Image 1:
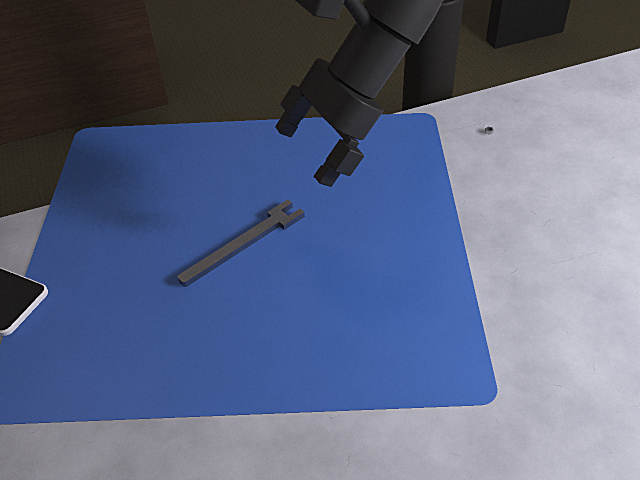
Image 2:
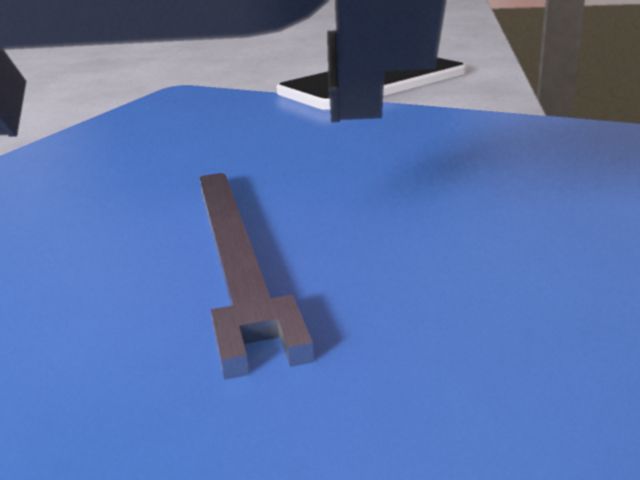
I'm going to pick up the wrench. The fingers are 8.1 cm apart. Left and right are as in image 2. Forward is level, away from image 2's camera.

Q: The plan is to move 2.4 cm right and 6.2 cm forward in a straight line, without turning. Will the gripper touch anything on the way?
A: No.
